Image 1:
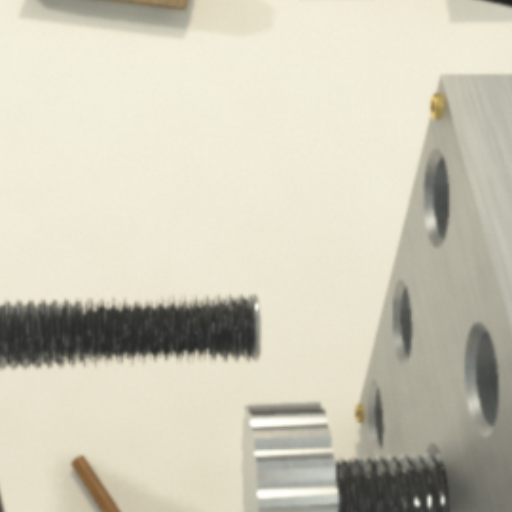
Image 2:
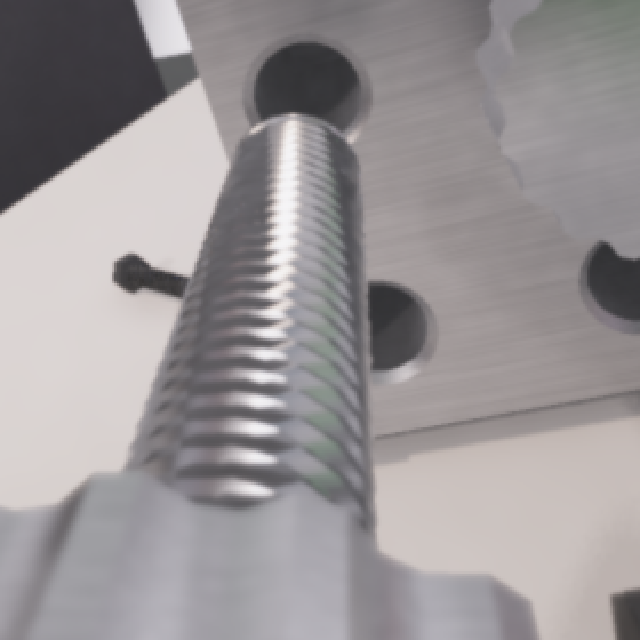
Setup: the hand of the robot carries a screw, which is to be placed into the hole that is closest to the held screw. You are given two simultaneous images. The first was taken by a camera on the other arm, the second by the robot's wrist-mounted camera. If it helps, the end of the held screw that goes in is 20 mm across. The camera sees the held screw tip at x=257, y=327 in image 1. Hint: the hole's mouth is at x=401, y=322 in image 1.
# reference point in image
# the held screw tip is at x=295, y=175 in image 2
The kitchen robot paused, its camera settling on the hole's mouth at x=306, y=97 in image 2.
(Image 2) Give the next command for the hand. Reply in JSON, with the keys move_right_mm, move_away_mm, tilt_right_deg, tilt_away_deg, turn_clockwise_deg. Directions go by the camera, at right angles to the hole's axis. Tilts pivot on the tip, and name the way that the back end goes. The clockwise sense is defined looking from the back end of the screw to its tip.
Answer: {"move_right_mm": 0.0, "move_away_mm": -0.1, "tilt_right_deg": 0, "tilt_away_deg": 0, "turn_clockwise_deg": 0}
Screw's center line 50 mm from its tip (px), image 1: x=77, y=332
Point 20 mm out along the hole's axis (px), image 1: x=332, y=324
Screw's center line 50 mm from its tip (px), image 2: x=267, y=359
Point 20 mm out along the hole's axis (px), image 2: x=301, y=130
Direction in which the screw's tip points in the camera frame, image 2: [0.14, -0.33, 0.93]
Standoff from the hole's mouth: 0.0412 m
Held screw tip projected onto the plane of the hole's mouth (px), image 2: x=306, y=97
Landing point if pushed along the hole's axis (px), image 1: x=401, y=322
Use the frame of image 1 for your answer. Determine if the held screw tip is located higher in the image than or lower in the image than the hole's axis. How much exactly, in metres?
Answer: 0.0000 m
